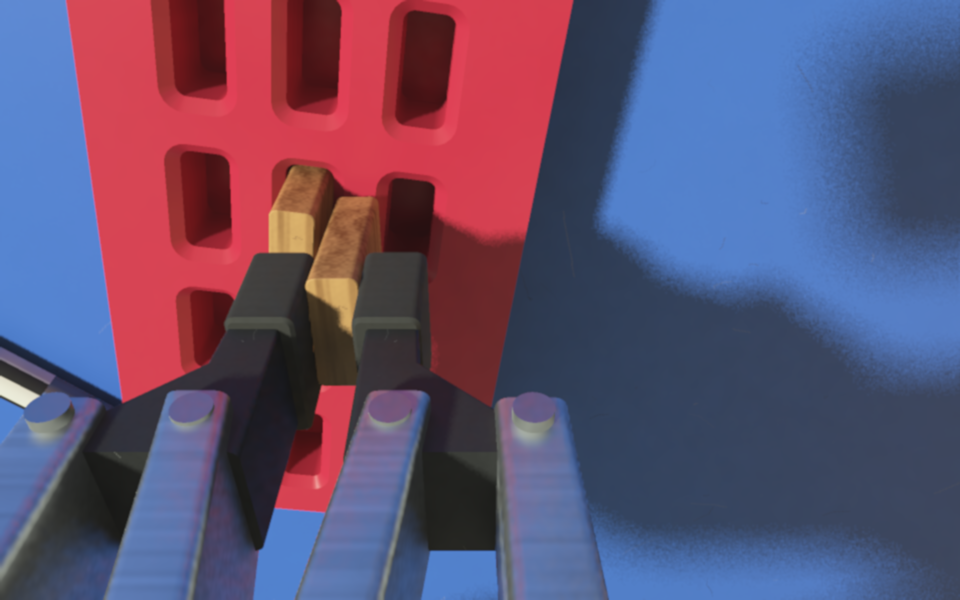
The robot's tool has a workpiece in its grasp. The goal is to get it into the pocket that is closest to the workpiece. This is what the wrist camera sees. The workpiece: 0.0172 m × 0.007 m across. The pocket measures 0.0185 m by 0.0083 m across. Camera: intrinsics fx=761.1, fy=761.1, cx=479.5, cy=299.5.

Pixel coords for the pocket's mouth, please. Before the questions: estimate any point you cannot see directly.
(407, 232)
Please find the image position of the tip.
(360, 243)
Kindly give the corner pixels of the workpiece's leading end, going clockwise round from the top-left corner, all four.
(335, 196), (377, 196), (384, 287), (344, 288)
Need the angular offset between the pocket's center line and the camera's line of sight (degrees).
28.1
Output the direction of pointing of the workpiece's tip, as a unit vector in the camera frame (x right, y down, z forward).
[-0.03, -0.48, 0.88]
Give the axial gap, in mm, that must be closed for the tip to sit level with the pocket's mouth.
4.6 mm
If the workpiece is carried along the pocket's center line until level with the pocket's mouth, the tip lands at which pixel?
(363, 231)
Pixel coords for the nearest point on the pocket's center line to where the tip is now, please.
(405, 244)
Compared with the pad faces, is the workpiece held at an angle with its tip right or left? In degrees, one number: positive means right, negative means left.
-1.6
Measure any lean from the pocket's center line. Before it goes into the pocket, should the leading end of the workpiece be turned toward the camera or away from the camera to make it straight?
toward
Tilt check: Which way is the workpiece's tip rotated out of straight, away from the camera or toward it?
The tip is rotated 4.4° away from the camera.
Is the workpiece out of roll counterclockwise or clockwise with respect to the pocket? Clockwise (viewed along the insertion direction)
Counterclockwise
